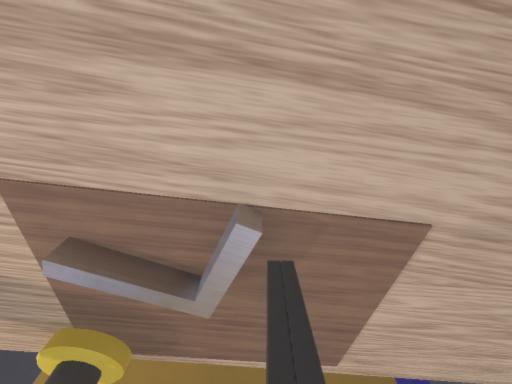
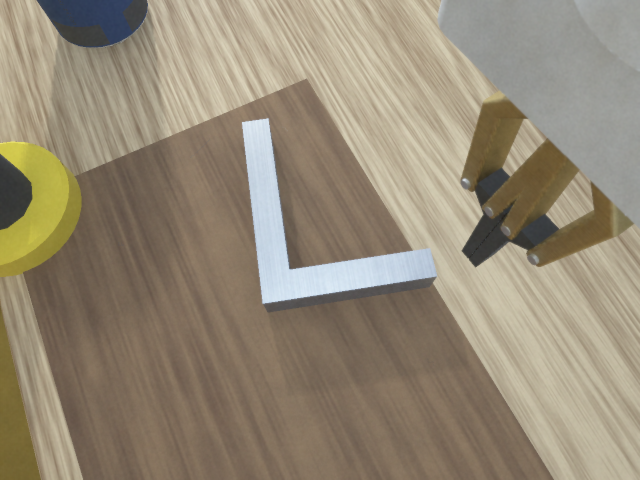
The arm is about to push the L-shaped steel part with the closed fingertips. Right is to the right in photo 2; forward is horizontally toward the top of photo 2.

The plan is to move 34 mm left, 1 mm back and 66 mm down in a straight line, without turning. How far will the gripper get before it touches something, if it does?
About 43 mm
